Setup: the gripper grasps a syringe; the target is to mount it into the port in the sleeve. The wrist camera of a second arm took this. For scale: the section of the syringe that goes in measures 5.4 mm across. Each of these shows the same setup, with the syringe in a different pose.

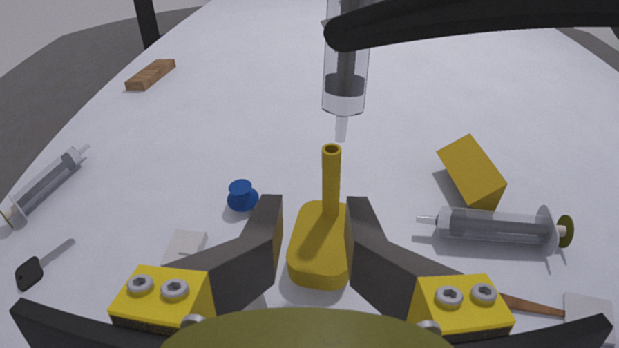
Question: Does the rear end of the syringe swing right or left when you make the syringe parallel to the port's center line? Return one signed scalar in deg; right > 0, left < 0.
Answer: -3.2
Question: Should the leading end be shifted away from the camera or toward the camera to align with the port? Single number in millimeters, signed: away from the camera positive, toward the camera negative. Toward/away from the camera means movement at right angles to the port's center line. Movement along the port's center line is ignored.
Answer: 6.7
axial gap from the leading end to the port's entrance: 9.5 mm

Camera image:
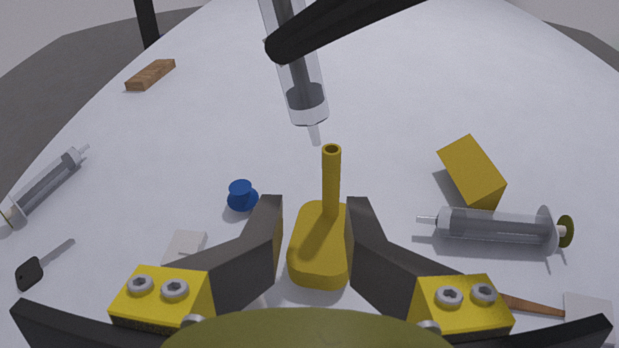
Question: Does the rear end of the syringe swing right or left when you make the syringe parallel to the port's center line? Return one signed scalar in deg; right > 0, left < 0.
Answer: 10.6
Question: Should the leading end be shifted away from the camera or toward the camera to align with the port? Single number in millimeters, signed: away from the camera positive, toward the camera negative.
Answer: -2.6
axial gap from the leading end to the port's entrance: 0.8 mm

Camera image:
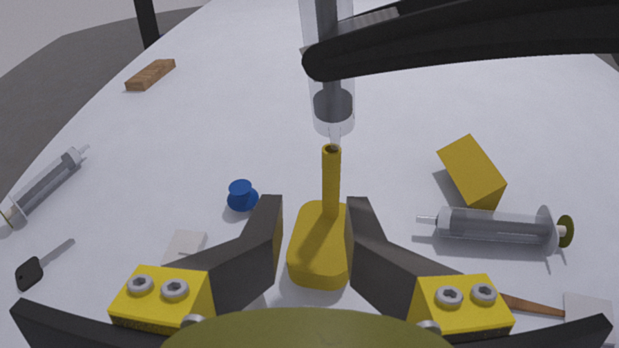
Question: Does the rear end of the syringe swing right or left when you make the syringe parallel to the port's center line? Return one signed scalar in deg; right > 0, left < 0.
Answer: 3.0
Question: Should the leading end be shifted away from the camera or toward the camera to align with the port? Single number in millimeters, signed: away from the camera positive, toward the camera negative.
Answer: 0.5
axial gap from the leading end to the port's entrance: 1.7 mm

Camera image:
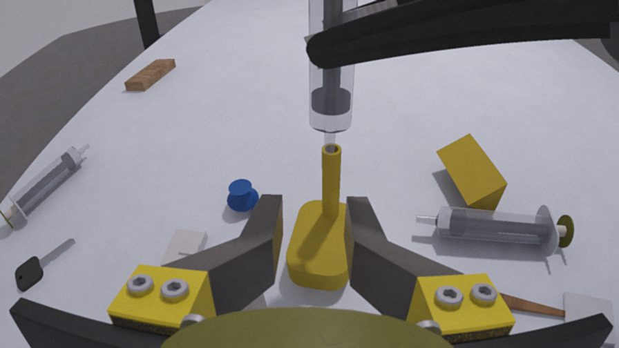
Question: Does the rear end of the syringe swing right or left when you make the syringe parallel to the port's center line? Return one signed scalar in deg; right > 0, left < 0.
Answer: -1.3
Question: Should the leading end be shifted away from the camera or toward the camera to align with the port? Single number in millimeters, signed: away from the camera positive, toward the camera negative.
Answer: 5.5
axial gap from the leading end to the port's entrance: 2.5 mm

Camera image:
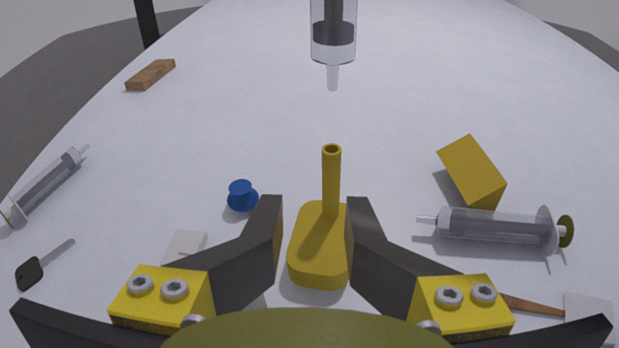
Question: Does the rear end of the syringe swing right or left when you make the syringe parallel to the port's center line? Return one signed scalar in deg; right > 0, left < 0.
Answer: -0.9
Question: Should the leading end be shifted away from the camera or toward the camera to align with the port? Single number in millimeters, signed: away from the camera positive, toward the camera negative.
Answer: -2.8
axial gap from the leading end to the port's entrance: 29.9 mm

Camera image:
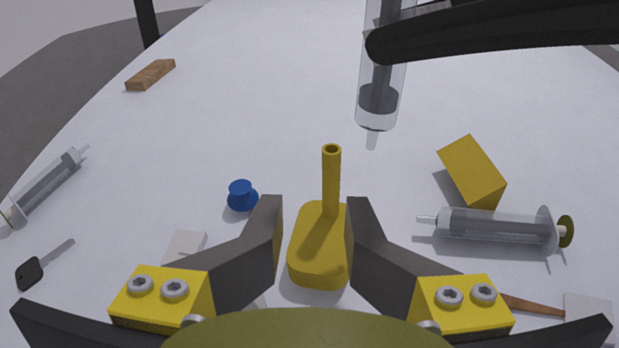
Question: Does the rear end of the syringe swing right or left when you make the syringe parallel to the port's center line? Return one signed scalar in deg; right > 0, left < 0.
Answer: -3.2
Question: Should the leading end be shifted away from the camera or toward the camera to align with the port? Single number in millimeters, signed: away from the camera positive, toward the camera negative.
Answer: 3.7
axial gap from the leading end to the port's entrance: 4.7 mm
